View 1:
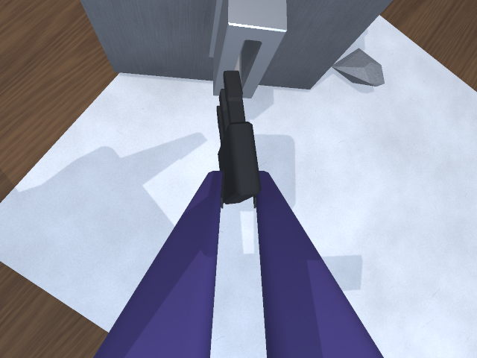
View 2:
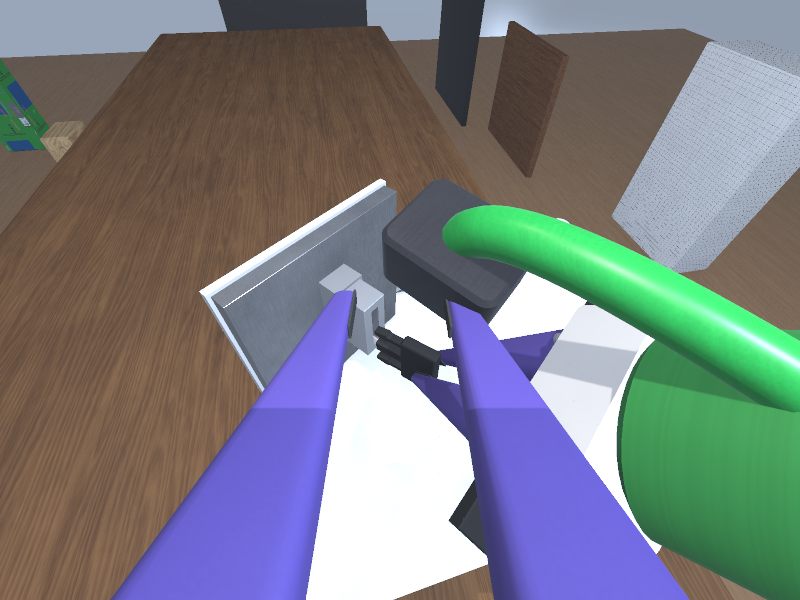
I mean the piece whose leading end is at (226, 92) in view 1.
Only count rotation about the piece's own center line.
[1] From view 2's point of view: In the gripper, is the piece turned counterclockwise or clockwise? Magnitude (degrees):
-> clockwise, 9 degrees
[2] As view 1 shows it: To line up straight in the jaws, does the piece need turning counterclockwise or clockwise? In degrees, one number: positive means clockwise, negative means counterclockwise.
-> -9
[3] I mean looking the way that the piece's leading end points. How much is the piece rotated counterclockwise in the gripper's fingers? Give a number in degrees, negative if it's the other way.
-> -9
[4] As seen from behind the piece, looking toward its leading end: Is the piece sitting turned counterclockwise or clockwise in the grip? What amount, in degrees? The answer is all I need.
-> clockwise, 9 degrees
